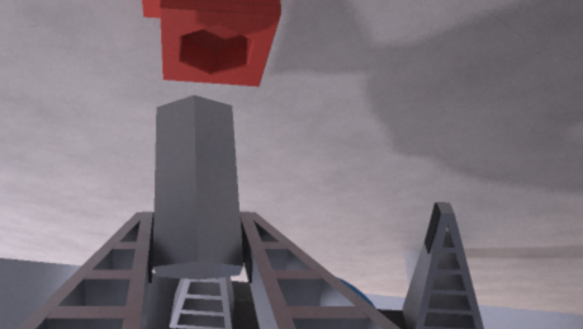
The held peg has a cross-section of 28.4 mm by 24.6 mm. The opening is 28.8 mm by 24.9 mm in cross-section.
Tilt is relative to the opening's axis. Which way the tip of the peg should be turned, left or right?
It should be turned to the right.
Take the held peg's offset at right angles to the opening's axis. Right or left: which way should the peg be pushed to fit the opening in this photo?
It should be pushed to the right.
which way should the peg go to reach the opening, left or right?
right
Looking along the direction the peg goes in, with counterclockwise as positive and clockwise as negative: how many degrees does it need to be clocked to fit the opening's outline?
-3°
